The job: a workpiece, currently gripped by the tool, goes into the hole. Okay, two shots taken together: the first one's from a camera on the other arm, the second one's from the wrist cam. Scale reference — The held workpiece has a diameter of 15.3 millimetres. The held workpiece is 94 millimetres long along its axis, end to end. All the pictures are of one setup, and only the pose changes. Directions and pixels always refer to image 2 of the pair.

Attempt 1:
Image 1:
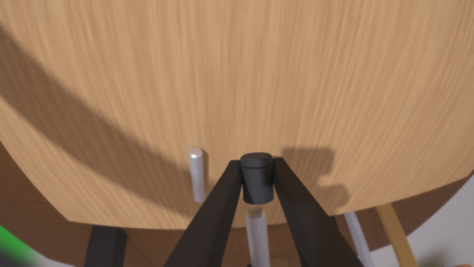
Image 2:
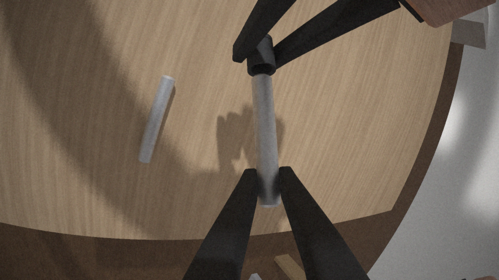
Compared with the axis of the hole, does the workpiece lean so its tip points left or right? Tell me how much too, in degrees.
0°
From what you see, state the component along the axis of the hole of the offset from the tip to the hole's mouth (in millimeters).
8.3 mm

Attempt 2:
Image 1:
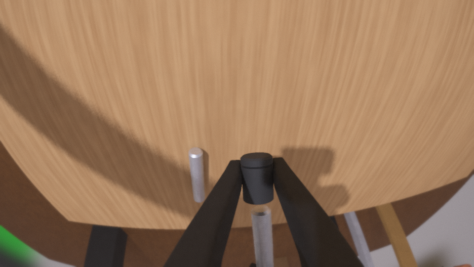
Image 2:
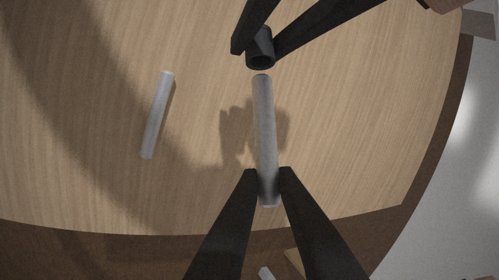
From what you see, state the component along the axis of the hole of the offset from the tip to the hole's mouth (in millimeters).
10.2 mm
